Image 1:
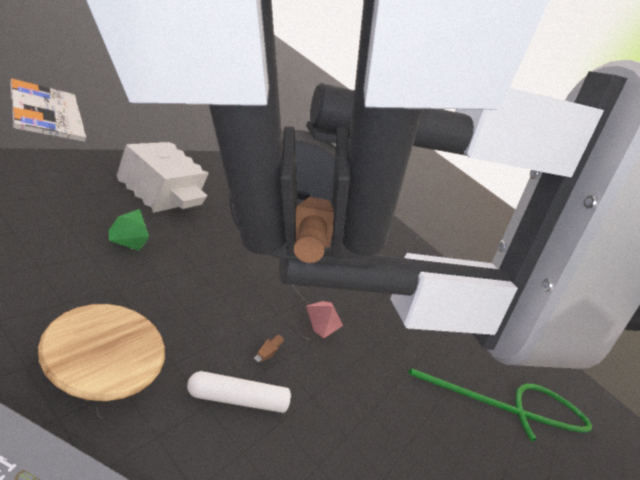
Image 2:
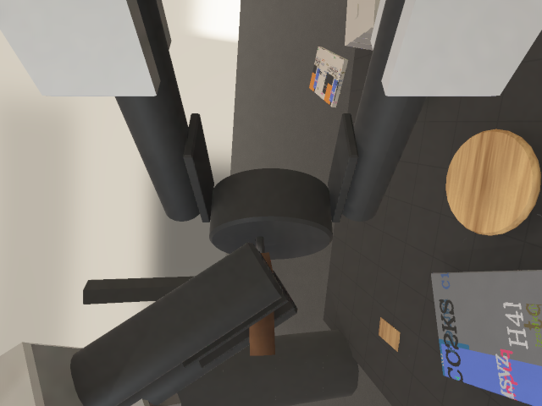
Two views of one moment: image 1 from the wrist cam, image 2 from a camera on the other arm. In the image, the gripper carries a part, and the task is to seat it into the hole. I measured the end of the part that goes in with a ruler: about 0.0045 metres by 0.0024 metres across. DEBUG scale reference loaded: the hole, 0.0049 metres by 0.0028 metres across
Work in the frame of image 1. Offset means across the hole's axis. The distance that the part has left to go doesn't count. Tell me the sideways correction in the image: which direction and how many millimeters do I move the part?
Left, 5.2 mm
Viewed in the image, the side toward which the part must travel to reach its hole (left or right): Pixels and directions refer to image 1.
Left
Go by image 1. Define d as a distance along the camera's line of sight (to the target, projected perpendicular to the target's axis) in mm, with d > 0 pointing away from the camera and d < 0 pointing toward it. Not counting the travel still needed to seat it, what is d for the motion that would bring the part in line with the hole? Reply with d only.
-1.1
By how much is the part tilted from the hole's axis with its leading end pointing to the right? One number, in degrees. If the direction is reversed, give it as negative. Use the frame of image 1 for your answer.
4
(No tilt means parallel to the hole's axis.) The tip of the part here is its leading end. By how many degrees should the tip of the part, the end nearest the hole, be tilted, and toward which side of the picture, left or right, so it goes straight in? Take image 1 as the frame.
4° to the left
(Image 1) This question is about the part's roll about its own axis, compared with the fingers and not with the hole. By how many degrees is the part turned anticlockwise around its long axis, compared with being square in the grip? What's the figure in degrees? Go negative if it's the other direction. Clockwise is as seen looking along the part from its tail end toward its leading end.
-9
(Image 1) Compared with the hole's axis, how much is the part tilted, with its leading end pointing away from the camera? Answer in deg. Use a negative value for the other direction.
-1
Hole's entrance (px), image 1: (301, 195)
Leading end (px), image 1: (318, 200)
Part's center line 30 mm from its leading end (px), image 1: (309, 245)
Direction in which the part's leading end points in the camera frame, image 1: [0.07, -0.44, 0.89]
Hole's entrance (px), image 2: (259, 240)
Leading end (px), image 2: (259, 238)
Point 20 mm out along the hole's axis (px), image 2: (259, 306)
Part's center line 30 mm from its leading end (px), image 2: (262, 346)
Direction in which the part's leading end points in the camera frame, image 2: [-0.03, -0.93, 0.36]
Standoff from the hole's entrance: 1.1 mm
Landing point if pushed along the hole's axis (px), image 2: (260, 234)
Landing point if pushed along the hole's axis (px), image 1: (318, 199)
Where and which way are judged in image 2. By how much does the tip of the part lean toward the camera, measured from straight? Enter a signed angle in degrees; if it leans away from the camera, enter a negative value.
4°
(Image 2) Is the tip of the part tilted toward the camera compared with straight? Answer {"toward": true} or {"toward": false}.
{"toward": true}
